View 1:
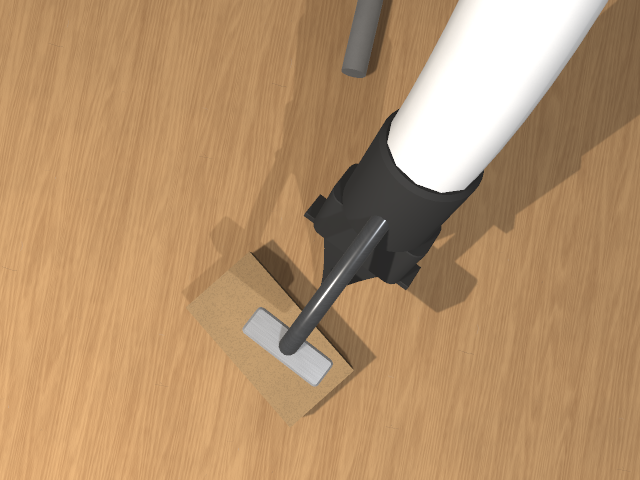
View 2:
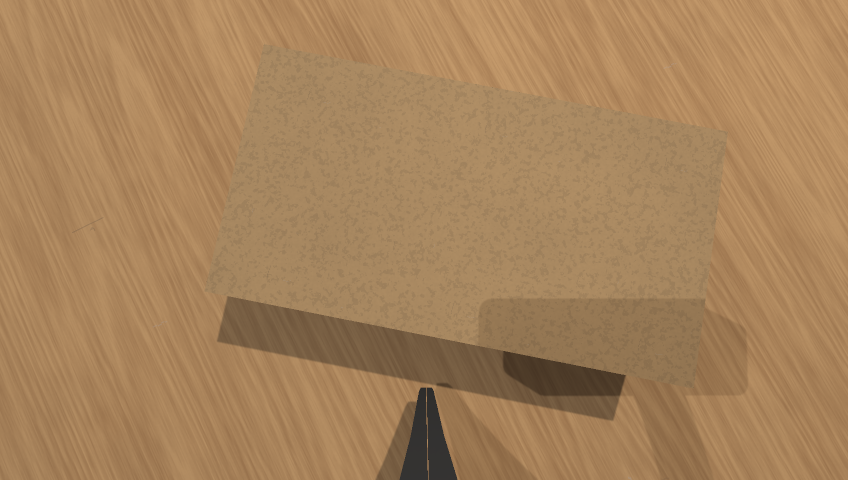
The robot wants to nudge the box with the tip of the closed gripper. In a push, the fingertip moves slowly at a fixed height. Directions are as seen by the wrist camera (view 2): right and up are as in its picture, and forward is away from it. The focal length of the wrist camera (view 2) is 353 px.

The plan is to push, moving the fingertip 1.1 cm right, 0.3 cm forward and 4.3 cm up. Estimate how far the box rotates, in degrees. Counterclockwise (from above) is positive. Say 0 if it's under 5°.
0

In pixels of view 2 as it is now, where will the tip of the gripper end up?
(457, 258)

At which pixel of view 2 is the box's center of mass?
(464, 217)

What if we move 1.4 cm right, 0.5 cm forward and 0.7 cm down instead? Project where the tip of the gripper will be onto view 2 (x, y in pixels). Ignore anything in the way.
(465, 406)

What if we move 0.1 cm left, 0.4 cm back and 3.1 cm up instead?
(424, 299)

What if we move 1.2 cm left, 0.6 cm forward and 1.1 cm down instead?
(390, 414)
